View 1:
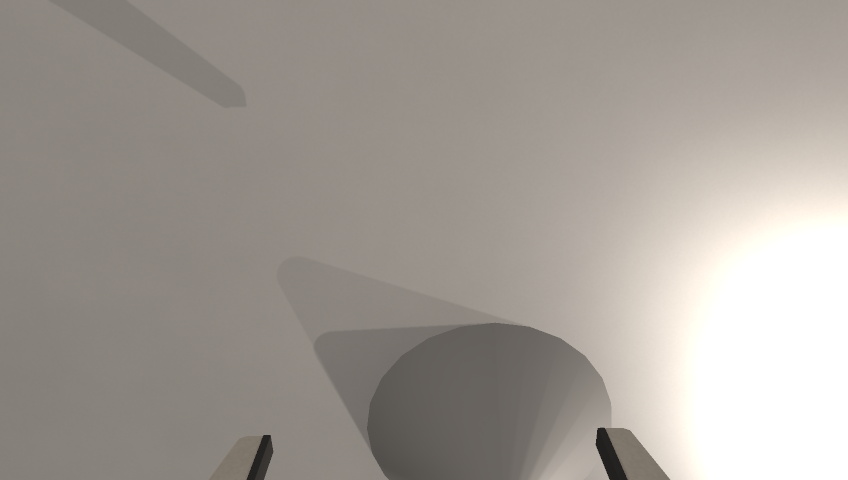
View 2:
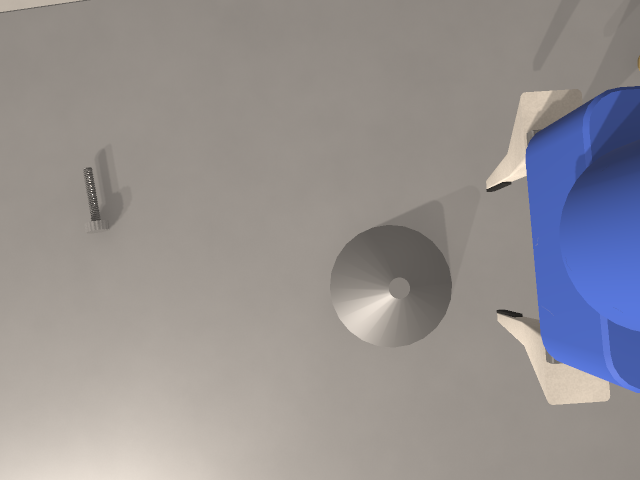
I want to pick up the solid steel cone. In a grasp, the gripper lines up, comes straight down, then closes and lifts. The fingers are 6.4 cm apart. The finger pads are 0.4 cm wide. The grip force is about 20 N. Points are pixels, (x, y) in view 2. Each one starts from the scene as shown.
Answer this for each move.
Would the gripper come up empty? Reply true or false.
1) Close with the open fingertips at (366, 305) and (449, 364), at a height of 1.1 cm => true
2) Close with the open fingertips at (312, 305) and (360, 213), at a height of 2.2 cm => true
